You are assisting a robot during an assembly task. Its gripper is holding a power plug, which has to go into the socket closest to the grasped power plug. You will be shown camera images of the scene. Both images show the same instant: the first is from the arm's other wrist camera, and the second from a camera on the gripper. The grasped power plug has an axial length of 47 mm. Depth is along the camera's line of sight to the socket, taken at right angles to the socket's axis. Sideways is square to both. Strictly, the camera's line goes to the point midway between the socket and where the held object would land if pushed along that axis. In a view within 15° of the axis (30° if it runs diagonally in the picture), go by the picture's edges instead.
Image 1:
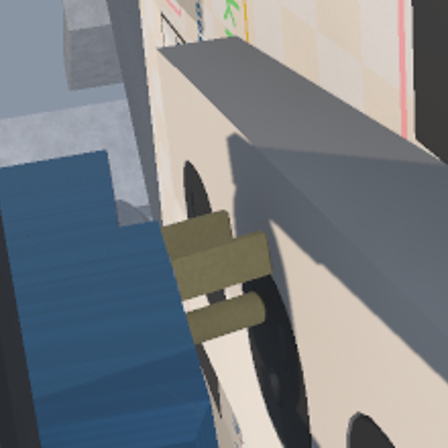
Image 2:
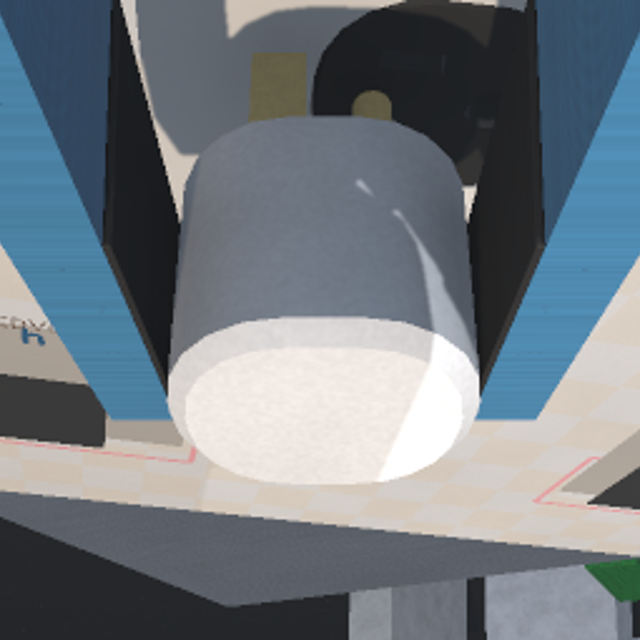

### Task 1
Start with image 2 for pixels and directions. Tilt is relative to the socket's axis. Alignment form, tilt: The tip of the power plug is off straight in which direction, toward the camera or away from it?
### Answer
The tip is off straight by 11° away from the camera.
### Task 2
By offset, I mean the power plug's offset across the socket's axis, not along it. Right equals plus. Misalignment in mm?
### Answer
-14.7 mm
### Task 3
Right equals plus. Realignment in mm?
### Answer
14.7 mm
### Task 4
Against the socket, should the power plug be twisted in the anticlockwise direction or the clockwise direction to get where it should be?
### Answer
clockwise
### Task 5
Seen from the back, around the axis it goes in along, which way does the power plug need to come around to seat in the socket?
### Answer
Clockwise
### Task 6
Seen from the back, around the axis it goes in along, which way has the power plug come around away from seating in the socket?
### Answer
Counterclockwise
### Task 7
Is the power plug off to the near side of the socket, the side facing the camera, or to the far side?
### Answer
near
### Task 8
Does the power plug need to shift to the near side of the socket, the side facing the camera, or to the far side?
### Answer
far
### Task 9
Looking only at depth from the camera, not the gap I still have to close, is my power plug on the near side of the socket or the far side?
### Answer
It's on the near side.
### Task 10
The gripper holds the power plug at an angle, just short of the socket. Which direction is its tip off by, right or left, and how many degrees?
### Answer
Left, 2 degrees
